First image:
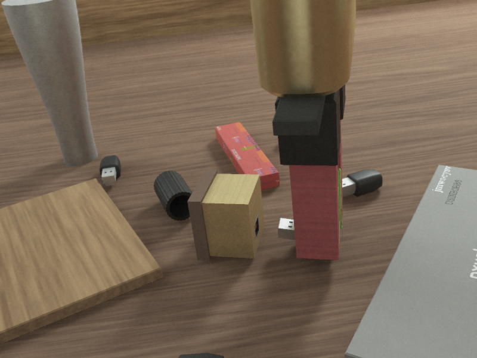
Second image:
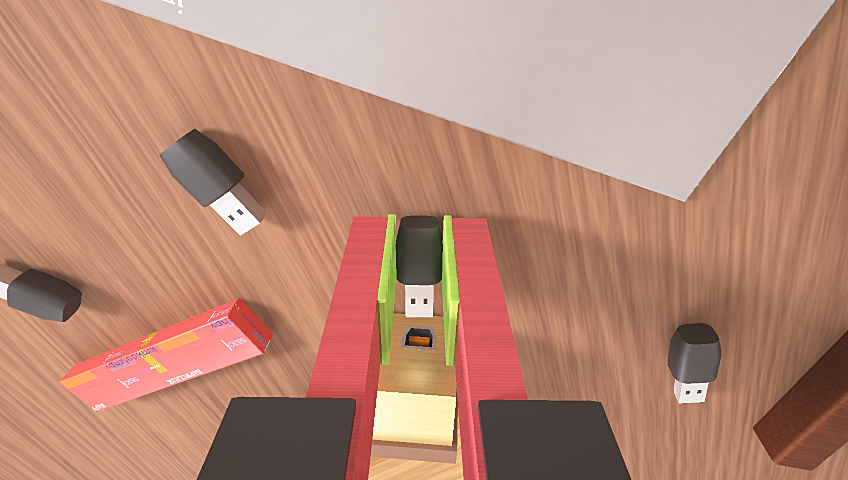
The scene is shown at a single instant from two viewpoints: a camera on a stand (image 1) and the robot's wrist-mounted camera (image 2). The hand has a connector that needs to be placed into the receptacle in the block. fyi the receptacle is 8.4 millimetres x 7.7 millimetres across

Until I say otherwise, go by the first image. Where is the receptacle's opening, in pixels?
[256, 227]

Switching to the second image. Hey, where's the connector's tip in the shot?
[419, 310]

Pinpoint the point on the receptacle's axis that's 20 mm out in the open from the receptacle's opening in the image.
[420, 287]

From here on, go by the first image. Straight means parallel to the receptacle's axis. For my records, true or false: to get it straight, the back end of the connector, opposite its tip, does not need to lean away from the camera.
True

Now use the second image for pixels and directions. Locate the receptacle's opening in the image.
[419, 337]

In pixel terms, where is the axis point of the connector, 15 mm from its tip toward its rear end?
[419, 266]

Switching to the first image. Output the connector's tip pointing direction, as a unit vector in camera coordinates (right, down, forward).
[-0.98, -0.12, 0.15]

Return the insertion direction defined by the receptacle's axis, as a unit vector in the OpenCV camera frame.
[-0.97, -0.02, 0.24]

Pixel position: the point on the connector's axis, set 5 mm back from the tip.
[288, 229]

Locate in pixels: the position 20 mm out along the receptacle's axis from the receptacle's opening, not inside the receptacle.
[296, 229]

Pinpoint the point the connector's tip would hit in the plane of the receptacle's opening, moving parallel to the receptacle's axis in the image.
[256, 227]

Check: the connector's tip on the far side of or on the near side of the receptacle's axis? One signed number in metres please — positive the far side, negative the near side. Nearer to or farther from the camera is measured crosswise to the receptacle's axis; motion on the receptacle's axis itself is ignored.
0.000

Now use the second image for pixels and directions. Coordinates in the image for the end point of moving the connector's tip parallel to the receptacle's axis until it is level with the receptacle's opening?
[419, 337]

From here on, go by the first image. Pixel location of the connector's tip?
[278, 228]

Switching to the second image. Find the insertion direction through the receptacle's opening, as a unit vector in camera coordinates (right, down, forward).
[-0.02, 0.84, 0.55]

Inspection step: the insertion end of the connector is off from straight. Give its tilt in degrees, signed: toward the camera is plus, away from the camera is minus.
8°

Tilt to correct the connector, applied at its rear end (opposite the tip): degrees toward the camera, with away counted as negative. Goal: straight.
8°
